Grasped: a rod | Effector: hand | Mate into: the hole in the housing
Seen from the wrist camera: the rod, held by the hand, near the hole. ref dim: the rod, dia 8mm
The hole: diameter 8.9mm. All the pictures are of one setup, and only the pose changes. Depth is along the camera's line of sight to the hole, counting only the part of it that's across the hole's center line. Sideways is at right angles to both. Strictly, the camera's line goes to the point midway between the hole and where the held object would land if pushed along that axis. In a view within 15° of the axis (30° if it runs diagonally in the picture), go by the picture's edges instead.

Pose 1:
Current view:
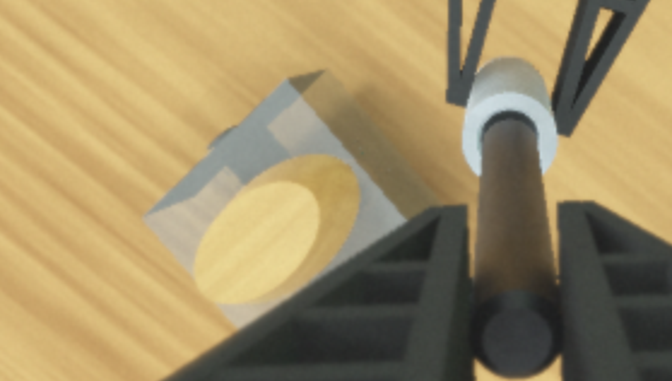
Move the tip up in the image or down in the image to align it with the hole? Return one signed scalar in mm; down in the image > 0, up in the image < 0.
0.0
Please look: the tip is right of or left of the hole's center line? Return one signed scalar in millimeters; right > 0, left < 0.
0.0
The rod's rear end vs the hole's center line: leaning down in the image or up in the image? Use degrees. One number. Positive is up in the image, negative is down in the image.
0
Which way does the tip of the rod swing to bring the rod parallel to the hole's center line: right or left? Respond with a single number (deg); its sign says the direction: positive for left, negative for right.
0
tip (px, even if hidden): [510, 145]
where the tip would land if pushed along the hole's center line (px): [509, 140]
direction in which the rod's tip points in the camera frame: [-0.04, -0.32, 0.95]

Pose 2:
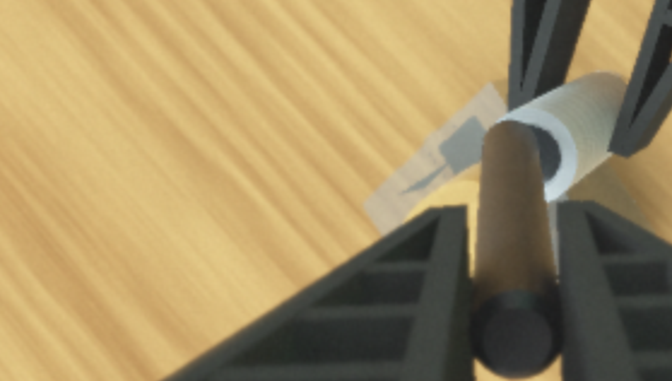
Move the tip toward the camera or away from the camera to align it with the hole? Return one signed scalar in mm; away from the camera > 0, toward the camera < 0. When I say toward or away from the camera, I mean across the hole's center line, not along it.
-1.4
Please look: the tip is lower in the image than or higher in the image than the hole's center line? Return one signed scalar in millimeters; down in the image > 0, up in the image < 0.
-2.9
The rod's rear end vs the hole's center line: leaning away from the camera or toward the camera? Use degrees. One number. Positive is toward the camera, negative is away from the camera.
+17
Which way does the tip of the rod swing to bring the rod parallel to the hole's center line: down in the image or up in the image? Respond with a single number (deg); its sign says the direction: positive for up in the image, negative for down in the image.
-11
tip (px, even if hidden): [510, 145]
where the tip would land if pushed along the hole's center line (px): [512, 144]
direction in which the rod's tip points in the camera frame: [-0.04, -0.32, 0.95]

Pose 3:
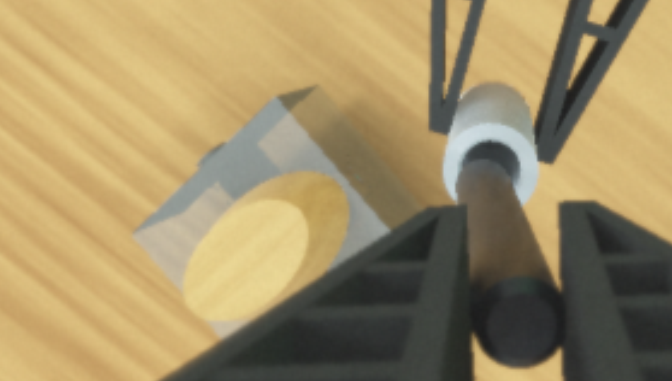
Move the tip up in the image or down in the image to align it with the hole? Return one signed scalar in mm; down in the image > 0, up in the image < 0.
-1.5
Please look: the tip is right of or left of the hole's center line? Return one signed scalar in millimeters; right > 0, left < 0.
-1.1
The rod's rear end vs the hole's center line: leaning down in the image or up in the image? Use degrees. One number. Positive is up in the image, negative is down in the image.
+5
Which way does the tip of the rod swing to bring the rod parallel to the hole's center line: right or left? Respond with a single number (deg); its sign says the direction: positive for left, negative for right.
-3
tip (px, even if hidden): [482, 185]
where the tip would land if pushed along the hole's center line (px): [483, 181]
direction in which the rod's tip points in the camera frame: [-0.09, -0.24, 0.97]

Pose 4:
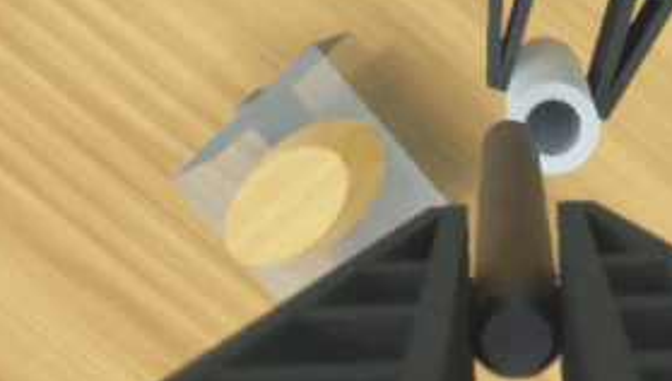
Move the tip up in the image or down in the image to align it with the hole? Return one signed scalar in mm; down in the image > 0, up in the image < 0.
+0.1
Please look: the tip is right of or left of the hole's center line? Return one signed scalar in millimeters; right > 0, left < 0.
-6.7
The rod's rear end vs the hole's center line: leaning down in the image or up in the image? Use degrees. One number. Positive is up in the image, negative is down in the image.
+3
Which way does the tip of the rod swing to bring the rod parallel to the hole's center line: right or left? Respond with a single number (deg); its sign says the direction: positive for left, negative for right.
0
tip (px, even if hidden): [510, 145]
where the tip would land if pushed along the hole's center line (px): [509, 128]
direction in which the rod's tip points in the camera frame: [-0.04, -0.32, 0.95]
